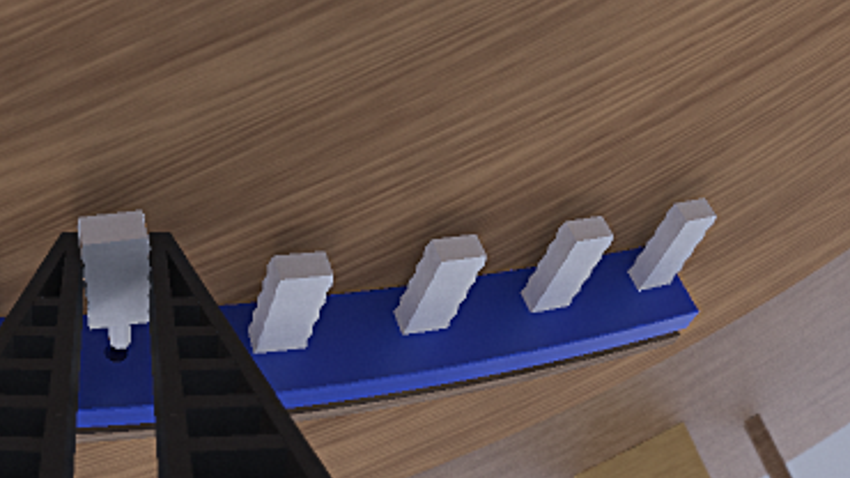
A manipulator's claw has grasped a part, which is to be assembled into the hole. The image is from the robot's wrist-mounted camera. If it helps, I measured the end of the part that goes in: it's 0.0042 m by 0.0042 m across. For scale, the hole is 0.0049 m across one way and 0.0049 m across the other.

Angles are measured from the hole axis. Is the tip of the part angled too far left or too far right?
Too far right
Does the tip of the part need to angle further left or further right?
Further left
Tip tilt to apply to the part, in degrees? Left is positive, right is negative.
+6°
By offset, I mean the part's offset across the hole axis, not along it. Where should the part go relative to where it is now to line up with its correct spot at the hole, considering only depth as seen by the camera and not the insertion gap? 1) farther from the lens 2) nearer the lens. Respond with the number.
1
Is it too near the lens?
Yes
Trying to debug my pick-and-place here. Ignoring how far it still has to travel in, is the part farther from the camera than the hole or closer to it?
Closer
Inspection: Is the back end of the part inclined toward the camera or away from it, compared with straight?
The back end is inclined 2° toward the camera.
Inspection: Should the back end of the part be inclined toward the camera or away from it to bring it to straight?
The back end should be inclined 2° away from the camera.
